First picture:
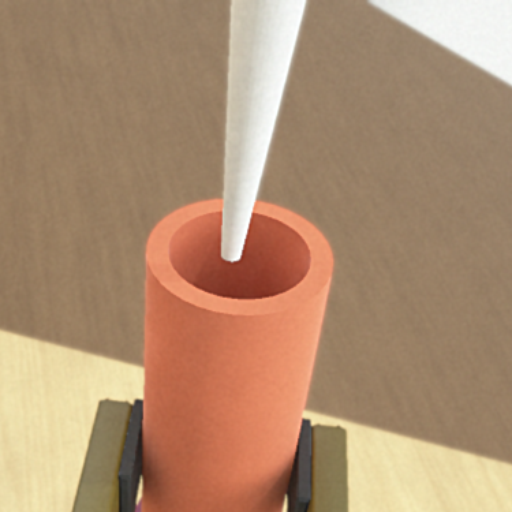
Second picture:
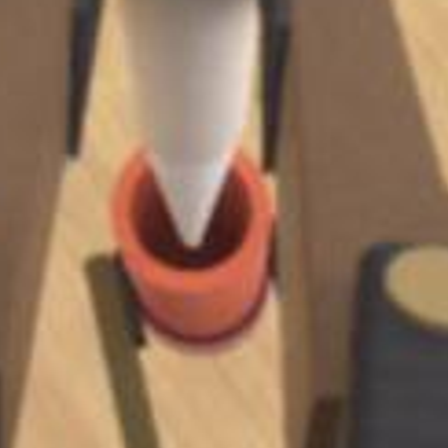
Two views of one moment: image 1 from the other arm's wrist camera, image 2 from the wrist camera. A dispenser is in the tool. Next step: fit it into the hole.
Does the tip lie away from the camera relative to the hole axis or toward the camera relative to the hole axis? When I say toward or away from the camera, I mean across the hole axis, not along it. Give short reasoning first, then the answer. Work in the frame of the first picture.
Tip at x=230, y=255, hole at x=239, y=252
Gap along the axis ≈ 2.7 mm
Pushed straight in, it lands at x=228, y=274
Its miss has a component of 22.6 px toward the camera
Scale that way ≈ 5.55 px/mm
Offset = 22.6 / 5.55 = 4.1 mm
Answer: toward
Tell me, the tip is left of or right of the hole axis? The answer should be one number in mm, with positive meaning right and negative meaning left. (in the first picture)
-0.9
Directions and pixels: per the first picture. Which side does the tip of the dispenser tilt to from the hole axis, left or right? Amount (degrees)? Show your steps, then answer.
Tip at x=230, y=255
20 mm back along its center line: x=255, y=83
If it were straight, that would be at x=247, y=88
The difference has a component of 7.5 px right
At about 10.65 px/mm, that's 7.5 / 10.65 = 0.7 mm
Its back end leans asin(0.7 / 20) = 2° that way, so its tip points left
Answer: left, 2°
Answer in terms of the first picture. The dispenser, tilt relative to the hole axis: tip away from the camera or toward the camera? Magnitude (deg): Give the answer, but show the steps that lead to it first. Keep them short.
If it were straight, the dispenser would be seen about 52° from end-on
It's seen about 55° from end-on
Its back end leans 55 - 52 = 3° away from the camera, so its tip points toward the camera
Answer: toward, 3°
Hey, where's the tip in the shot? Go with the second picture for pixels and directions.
x=190, y=238
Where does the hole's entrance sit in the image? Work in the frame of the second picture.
x=190, y=209
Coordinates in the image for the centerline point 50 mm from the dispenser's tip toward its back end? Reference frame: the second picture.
x=189, y=122
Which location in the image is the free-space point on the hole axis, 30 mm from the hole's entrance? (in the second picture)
x=184, y=160
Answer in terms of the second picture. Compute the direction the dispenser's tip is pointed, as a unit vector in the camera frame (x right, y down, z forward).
[0.07, 0.43, 0.90]
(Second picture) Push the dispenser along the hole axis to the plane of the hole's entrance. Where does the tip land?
x=191, y=241
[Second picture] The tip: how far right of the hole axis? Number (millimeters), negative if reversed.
0.0
